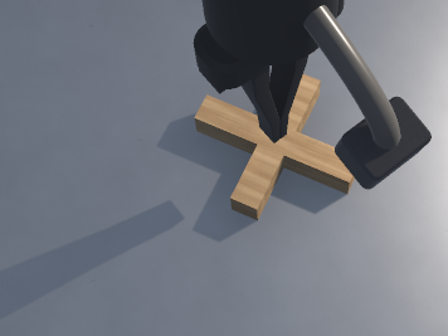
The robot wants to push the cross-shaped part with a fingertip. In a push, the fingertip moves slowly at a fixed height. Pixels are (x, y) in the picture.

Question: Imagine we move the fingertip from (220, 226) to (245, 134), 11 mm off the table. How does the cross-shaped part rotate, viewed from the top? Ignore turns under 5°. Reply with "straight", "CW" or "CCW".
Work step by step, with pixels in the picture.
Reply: In the picture, it goes mostly up.
The center of mass is at (276, 144).
The push's line passes left of the center of mass.
Pushing up, left of the center of mass, turns it clockwise.
Answer: CW
